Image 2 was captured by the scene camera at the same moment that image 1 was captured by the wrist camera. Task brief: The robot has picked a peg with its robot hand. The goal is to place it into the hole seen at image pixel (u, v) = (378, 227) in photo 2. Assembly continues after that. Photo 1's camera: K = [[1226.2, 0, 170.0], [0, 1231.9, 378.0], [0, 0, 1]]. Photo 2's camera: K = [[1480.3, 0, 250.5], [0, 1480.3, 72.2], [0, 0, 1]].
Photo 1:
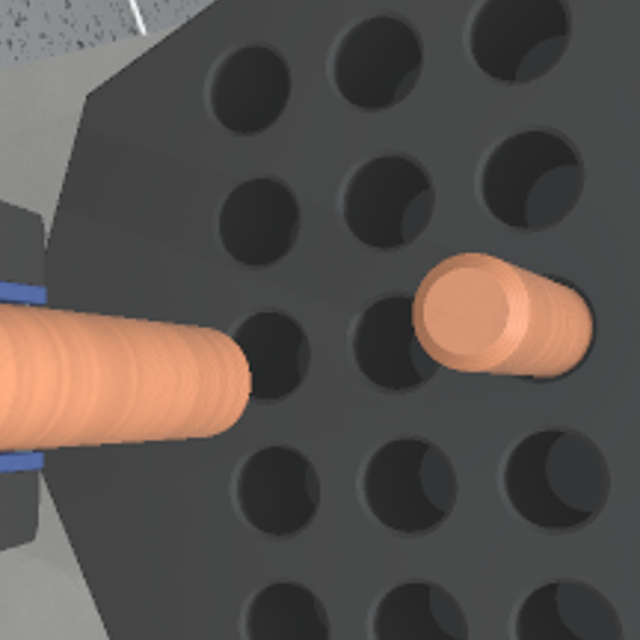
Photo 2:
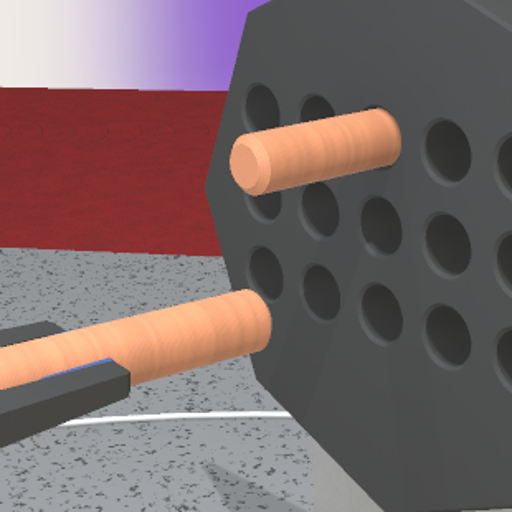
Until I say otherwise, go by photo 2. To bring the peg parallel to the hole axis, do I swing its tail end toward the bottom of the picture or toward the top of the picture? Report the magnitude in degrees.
2° down

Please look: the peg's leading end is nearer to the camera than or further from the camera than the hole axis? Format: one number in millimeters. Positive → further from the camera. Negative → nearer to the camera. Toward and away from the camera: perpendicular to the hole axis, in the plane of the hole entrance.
-0.8
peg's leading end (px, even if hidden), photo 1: [206, 382]
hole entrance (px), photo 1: [394, 342]
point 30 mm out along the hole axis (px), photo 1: [323, 334]
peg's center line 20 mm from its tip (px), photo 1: [131, 380]
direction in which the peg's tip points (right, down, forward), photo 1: [0.45, 0.01, 0.89]
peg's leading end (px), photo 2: [257, 318]
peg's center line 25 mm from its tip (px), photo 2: [166, 342]
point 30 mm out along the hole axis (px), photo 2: [284, 252]
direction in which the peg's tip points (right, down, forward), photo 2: [0.77, -0.09, 0.63]
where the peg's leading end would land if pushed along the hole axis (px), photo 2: [395, 277]
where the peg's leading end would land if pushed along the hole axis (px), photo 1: [328, 385]
